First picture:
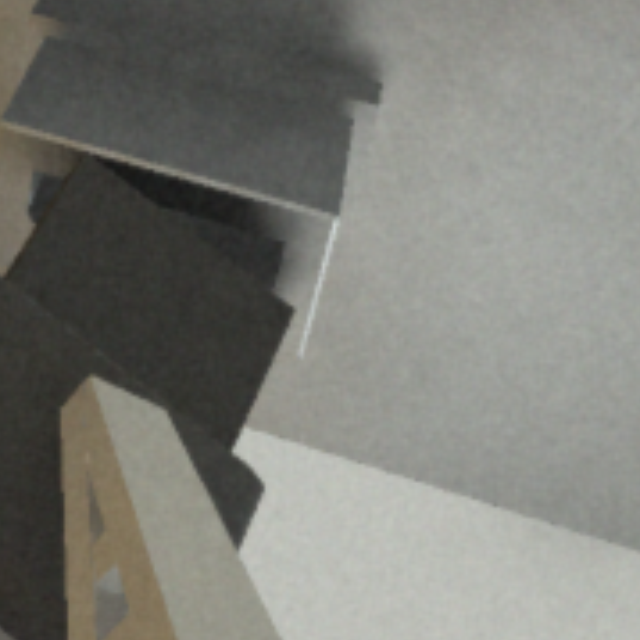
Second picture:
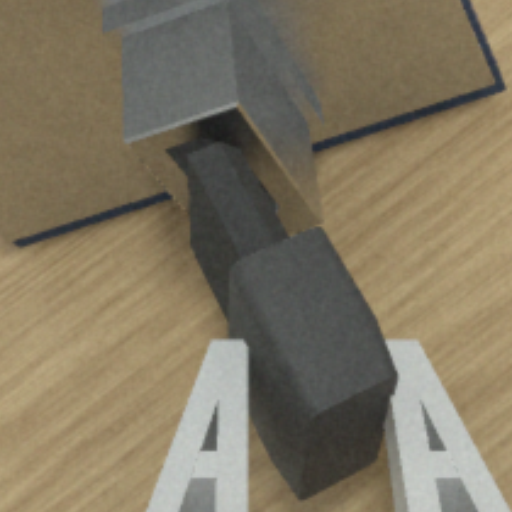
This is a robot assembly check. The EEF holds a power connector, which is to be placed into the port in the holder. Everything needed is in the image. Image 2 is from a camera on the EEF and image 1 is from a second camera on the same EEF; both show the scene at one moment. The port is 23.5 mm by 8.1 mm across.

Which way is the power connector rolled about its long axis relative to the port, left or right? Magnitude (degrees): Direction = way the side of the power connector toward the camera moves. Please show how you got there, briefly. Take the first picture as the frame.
Across its leading end, its midline runs from [71, 168] to [276, 323]
Matched to the port, that would run from [59, 195] to [293, 297]
So it's rolled about 23° right
Final answer: 23 degrees right
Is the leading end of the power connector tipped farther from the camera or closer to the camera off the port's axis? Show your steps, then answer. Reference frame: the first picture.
Leading end at [173, 245]
30 mm back along its center line: [22, 527]
If it were straight, that would be at [103, 475]
The difference has a component of 98.2 px farther from the camera
At about 10.09 px/mm, that's 98.2 / 10.09 = 9.7 mm
Its back end leans asin(9.7 / 30) = 19° that way, so its leading end points closer to the camera
Final answer: Closer
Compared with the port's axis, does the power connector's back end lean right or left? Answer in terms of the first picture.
Left
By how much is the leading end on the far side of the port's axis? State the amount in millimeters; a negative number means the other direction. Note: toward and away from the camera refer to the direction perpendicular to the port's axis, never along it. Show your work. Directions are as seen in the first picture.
The first picture: leading end at [173, 245], port at [149, 241]
The second picture: leading end at [213, 191], port at [229, 186]
Let g be the gap along the axis, d the offset away from the first picture's camera, and s the offset to the right in the first picture
s ≈ 2.1 mm
In the first picture it looks -0.4 mm out along the axis: 0.58 g + 0.81 d - 0.01 s = -0.4
In the second picture it looks 0.5 mm out along the axis: 0.83 g - 0.15 d - 0.54 s = 0.5
Solving: g = 1.7 mm, d = -1.7 mm
Final answer: -1.7
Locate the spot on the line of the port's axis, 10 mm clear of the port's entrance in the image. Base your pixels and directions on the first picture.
[128, 307]
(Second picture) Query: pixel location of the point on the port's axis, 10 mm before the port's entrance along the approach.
[236, 252]
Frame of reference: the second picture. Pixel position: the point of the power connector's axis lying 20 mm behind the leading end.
[283, 323]
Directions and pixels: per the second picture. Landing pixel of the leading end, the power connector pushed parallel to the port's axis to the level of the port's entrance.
[212, 181]
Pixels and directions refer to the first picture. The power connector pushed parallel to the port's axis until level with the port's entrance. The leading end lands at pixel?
[176, 234]
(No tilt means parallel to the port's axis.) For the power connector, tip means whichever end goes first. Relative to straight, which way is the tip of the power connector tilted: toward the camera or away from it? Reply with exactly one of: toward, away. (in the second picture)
toward
